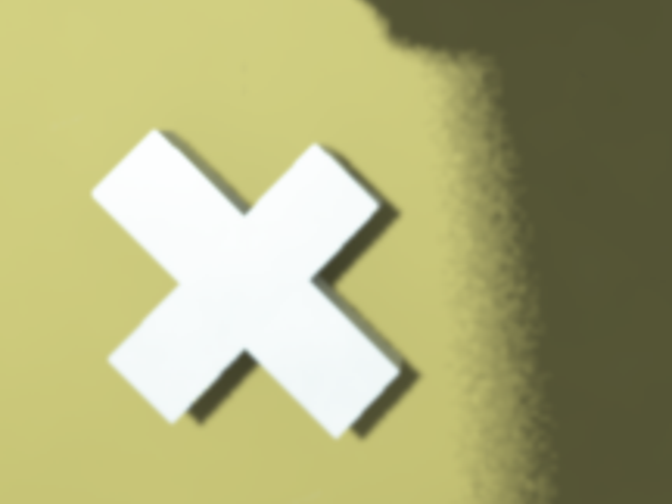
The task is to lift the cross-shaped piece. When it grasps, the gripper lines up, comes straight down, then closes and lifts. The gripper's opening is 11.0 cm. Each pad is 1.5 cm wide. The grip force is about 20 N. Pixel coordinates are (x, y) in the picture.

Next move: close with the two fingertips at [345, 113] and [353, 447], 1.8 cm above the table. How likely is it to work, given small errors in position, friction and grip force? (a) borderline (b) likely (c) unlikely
a
